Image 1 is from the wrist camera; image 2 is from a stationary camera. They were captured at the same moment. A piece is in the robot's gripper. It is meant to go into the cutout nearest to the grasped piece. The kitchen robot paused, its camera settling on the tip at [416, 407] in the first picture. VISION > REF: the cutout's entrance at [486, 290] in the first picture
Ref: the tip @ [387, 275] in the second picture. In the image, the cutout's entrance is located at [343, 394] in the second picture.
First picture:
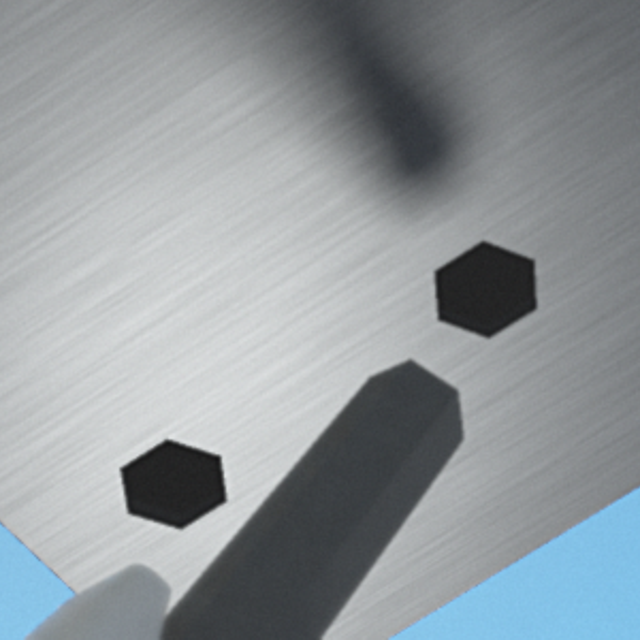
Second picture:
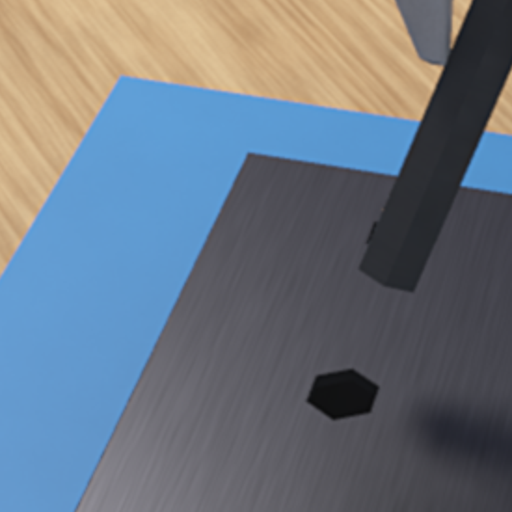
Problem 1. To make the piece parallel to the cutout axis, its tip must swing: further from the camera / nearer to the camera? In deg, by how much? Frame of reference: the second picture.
21 deg further
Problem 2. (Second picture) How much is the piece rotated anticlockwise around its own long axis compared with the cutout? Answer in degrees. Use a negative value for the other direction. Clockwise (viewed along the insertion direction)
+3
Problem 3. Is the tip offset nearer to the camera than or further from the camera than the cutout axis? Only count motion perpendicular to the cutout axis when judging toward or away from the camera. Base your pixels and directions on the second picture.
Further
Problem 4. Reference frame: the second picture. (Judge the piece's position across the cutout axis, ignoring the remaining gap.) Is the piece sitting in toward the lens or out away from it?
out
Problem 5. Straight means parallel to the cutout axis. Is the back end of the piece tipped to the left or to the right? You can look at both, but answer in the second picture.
right
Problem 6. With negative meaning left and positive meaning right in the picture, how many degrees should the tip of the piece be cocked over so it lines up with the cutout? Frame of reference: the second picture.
21°
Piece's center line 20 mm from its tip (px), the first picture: [317, 535]
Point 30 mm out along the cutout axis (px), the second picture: [342, 257]
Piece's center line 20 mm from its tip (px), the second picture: [435, 165]
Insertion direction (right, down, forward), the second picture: [-0.02, 0.71, 0.71]
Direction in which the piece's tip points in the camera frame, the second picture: [-0.38, 0.85, 0.38]
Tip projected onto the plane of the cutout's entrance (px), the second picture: [385, 371]
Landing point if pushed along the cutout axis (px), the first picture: [404, 288]
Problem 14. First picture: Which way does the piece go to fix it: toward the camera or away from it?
Away from the camera, 1.9 mm.
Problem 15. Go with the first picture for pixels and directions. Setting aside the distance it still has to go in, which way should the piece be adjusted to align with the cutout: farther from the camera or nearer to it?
Farther
